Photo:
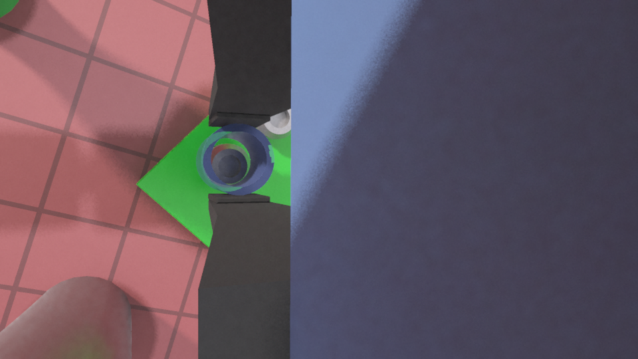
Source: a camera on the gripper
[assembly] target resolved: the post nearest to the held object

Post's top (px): (229, 166)
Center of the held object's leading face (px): (227, 161)
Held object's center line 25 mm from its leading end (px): (239, 159)
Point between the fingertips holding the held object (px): (231, 160)
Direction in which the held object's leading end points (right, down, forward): [-0.36, -0.01, 0.93]
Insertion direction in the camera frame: [-0.36, -0.08, 0.93]
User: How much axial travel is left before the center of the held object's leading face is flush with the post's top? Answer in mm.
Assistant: Unclear from nearly end-on: roughly 0 to 12 mm. A look from the side would help.
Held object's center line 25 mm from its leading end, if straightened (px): (239, 164)
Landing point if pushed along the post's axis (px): (226, 161)
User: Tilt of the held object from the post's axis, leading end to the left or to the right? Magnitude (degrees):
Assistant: 0 deg
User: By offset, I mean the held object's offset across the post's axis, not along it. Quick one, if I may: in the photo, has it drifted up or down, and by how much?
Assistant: Up, 2 mm
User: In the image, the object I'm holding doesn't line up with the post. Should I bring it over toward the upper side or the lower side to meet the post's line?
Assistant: lower
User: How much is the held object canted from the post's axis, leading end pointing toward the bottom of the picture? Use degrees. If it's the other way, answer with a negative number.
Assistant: 4
